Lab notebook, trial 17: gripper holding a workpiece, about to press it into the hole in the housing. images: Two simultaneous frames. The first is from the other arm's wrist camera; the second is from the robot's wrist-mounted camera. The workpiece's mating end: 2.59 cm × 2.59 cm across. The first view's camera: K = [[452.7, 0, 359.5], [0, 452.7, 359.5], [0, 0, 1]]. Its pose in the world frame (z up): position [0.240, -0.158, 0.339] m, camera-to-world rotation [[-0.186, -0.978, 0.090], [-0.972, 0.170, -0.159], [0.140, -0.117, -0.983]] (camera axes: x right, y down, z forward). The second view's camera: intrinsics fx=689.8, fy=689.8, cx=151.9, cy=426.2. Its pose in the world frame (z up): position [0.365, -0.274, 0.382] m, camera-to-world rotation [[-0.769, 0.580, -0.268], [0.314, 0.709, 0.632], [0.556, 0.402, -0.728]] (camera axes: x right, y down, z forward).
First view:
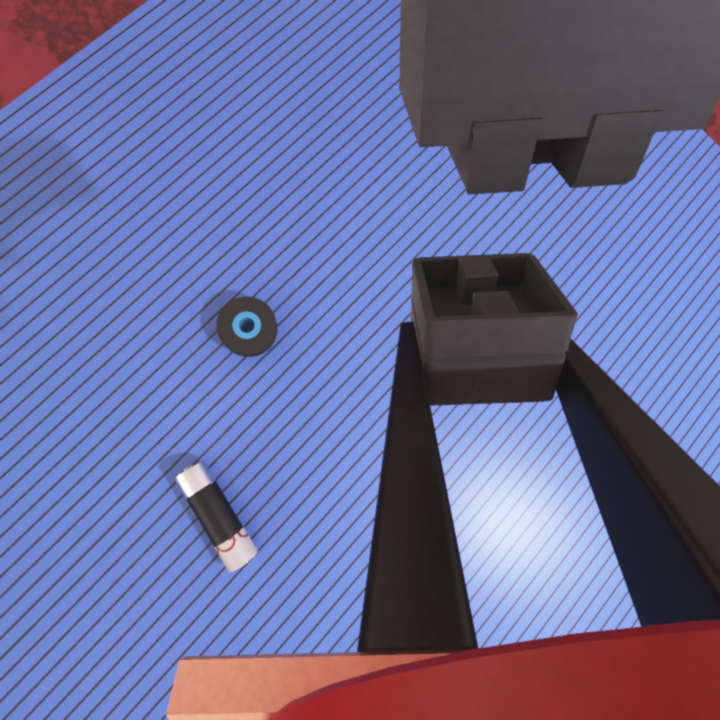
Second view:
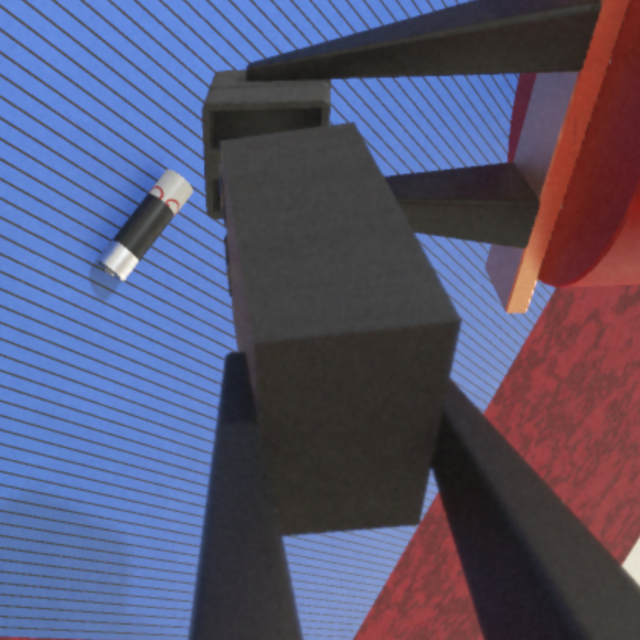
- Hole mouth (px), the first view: (486, 282)
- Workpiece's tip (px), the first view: (523, 155)
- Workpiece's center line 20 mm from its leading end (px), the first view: (555, 11)
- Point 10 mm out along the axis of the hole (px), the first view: (492, 239)
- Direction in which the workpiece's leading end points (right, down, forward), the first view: [0.04, 0.67, 0.74]
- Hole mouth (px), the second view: (264, 163)
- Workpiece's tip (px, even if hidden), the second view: (282, 211)
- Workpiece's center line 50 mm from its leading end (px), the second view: (322, 356)
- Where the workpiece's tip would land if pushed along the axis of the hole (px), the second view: (288, 157)
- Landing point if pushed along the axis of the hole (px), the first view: (500, 295)
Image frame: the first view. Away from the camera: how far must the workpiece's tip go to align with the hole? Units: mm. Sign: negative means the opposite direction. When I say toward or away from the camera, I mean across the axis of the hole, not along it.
5
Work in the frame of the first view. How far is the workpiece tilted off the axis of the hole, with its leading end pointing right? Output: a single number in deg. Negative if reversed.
-3
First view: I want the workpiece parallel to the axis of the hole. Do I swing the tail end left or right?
Left
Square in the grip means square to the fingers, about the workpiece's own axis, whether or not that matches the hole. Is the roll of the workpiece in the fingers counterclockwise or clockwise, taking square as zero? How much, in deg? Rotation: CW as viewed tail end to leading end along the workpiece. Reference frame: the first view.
Counterclockwise, 7°
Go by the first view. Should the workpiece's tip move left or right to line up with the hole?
Left
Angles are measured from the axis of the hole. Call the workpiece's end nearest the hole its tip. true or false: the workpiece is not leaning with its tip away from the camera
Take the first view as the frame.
false
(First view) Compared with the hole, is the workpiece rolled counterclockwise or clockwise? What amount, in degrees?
Counterclockwise, 2°
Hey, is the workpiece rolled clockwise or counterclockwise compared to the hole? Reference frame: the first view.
Counterclockwise
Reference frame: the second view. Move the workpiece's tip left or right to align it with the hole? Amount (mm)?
Left, 6 mm
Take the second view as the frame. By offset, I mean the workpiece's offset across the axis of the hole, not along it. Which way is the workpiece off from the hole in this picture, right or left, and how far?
Right, 6 mm
